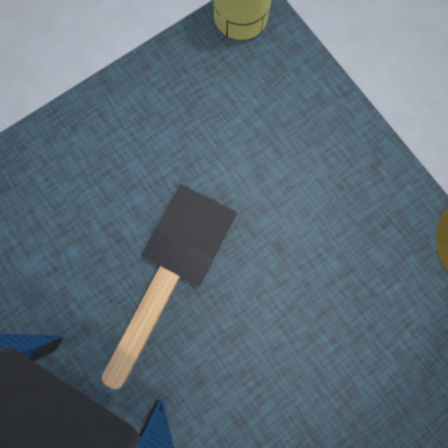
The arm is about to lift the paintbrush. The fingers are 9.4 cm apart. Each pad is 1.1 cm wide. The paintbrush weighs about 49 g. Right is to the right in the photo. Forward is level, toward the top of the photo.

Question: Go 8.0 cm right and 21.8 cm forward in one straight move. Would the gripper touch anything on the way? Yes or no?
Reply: Yes
